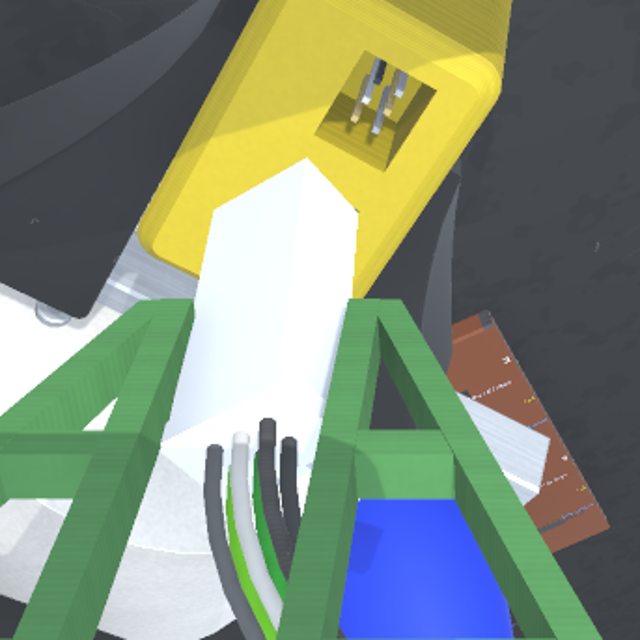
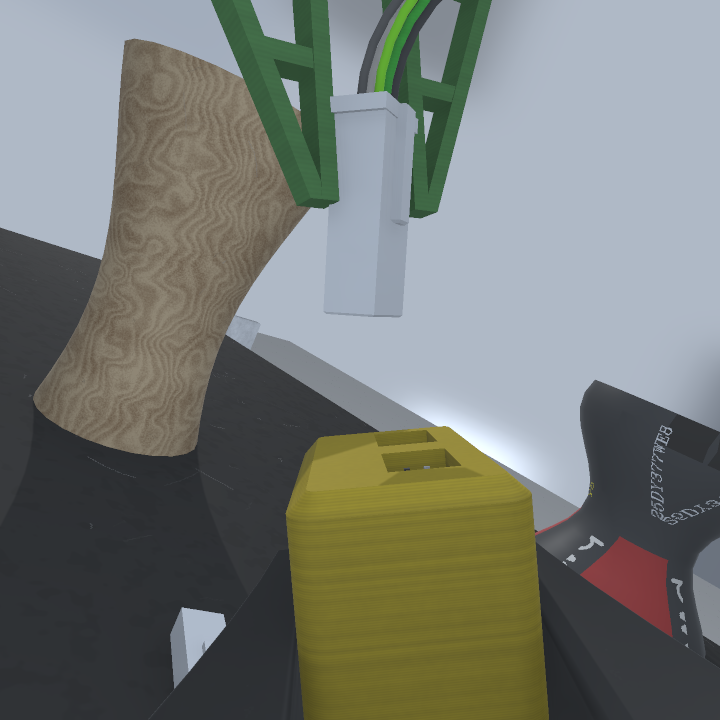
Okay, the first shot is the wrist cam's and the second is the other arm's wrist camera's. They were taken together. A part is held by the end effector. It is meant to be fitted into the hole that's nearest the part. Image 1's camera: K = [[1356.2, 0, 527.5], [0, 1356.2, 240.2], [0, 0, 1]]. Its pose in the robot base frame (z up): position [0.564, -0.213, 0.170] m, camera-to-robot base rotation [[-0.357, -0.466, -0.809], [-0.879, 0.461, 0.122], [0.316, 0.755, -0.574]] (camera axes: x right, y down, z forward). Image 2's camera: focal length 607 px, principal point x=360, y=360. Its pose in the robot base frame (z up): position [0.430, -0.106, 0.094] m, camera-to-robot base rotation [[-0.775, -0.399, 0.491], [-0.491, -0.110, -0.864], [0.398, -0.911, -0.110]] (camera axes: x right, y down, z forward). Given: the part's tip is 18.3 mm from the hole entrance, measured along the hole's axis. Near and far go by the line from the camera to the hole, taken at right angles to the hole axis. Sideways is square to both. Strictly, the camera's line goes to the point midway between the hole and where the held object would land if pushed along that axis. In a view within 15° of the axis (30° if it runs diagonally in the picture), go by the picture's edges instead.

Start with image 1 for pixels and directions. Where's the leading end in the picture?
x=286, y=209
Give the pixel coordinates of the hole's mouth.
x=374, y=112
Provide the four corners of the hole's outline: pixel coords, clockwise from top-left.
x=364, y=49, x=437, y=90, x=384, y=172, x=313, y=134
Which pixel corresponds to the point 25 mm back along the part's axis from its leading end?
x=256, y=413
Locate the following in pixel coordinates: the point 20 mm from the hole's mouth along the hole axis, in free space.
x=344, y=215
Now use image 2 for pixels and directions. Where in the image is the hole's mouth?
x=403, y=437
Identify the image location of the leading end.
x=364, y=315
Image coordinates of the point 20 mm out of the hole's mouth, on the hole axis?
x=392, y=302
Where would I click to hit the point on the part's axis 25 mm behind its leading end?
x=374, y=133
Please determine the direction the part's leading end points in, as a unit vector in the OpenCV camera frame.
[-0.06, 0.99, 0.09]
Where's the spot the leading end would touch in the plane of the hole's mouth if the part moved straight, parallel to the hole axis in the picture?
x=375, y=444
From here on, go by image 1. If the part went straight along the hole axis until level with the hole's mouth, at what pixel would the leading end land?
x=320, y=117
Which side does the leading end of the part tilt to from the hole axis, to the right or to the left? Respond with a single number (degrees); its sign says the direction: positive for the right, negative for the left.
-7
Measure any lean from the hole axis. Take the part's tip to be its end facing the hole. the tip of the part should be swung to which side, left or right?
right
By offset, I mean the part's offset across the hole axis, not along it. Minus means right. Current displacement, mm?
5.1 mm
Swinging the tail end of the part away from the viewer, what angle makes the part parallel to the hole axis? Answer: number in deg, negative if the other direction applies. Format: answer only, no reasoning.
-5
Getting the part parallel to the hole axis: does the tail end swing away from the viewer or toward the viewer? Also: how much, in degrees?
Toward, 5 degrees
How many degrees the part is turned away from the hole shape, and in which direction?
26° clockwise
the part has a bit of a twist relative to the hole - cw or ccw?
cw
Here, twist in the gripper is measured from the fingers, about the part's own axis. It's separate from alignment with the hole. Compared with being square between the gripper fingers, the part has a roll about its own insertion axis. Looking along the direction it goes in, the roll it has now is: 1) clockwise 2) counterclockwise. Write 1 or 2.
2
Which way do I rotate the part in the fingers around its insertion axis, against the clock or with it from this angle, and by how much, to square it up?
With the clock, 32°
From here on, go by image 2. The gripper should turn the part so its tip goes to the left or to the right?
So the tip goes to the right.
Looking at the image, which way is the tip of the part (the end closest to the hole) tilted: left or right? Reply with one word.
left
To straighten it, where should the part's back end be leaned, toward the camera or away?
It should be leaned away from the camera.
